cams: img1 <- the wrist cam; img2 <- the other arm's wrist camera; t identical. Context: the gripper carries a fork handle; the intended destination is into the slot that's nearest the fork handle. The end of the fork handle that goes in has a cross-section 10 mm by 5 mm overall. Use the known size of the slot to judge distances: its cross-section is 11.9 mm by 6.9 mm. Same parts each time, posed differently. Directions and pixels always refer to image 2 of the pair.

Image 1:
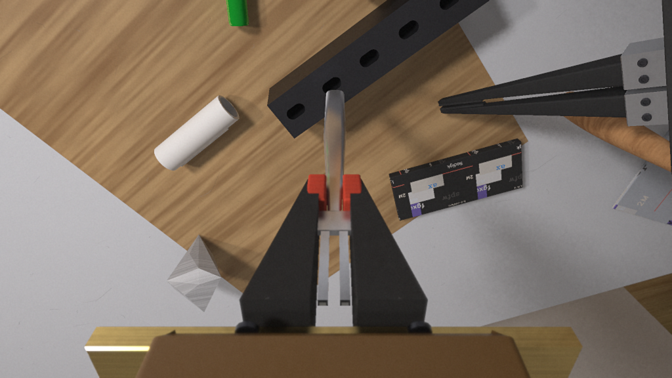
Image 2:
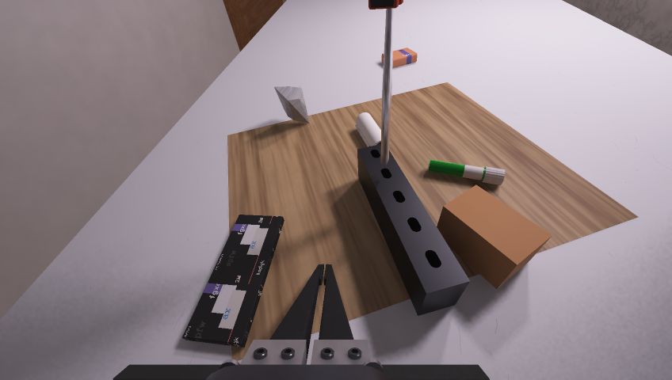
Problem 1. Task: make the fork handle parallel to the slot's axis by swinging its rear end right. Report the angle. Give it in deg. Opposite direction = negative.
1
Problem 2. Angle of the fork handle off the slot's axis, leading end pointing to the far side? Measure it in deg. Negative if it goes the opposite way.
-6
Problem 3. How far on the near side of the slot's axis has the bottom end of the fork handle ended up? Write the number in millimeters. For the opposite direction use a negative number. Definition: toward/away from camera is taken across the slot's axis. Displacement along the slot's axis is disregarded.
0.7
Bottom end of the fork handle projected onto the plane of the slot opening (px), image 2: [384, 173]
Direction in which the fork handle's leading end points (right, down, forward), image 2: [0.09, 0.76, 0.65]

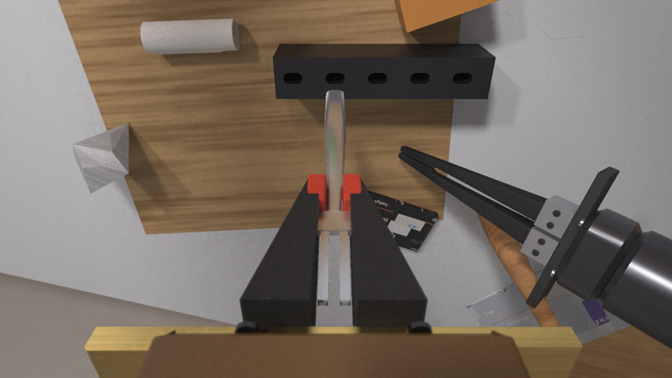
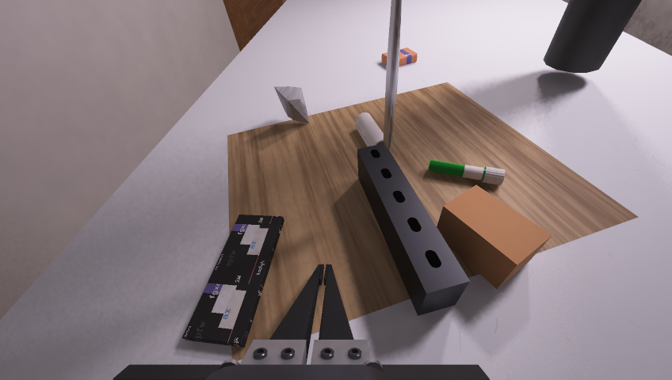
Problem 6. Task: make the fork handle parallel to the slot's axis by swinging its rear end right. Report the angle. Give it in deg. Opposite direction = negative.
0
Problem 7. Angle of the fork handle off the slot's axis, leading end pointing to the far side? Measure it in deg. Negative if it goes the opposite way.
0
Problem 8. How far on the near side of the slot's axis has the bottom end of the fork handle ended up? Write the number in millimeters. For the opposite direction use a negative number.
0.0
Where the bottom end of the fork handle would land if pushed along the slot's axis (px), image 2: [386, 173]
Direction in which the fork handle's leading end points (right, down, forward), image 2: [0.09, 0.68, 0.72]

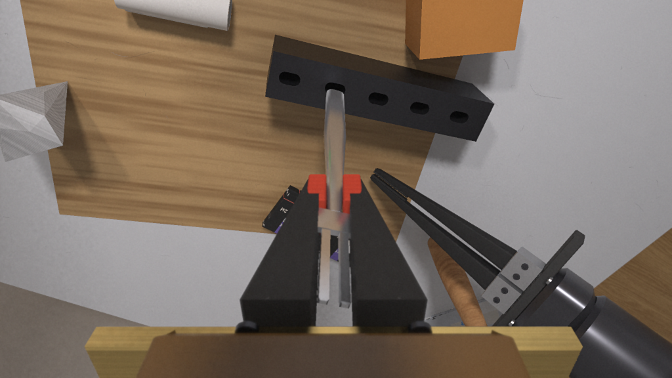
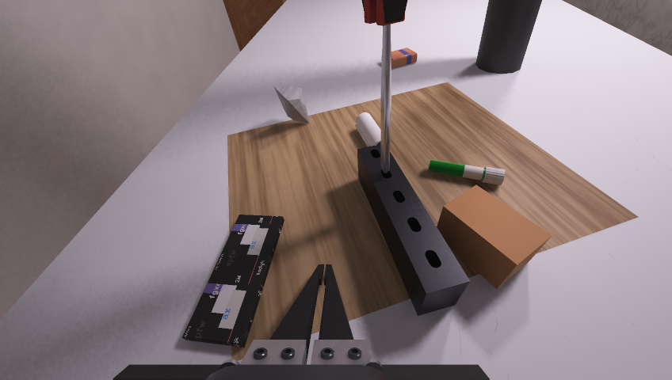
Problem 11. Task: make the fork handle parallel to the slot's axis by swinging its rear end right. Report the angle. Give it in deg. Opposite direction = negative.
2
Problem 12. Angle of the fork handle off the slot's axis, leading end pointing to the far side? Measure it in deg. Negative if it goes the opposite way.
-6
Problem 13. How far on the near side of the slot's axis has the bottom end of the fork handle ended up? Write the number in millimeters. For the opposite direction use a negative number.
0.4
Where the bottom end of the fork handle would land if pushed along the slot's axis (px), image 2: [384, 173]
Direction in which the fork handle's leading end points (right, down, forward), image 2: [0.11, 0.76, 0.65]
